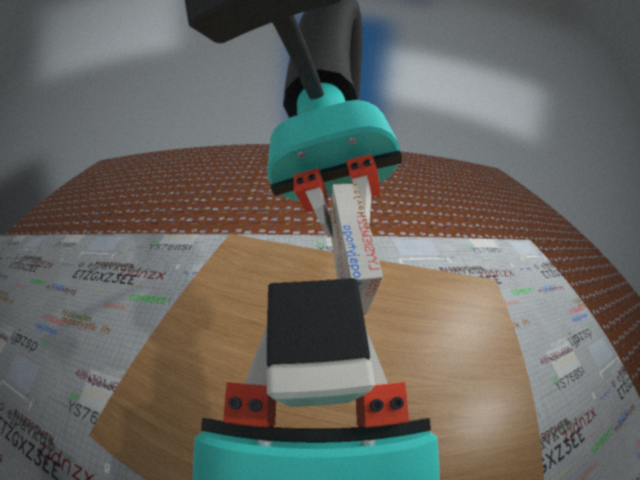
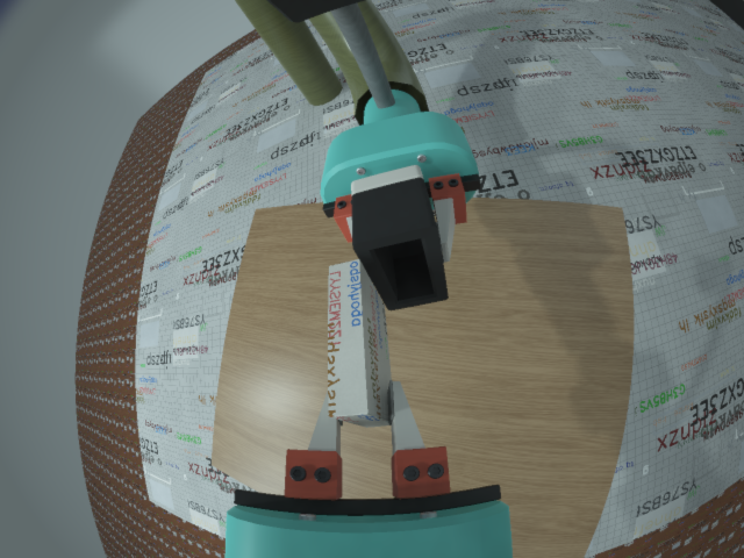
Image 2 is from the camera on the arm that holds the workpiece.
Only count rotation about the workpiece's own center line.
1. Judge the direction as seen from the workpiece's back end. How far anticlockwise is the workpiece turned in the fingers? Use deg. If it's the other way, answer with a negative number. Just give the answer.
17
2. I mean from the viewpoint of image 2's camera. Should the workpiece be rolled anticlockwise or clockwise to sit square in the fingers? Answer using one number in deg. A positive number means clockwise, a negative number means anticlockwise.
17
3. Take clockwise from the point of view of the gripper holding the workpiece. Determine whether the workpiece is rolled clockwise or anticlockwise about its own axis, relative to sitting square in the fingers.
anticlockwise
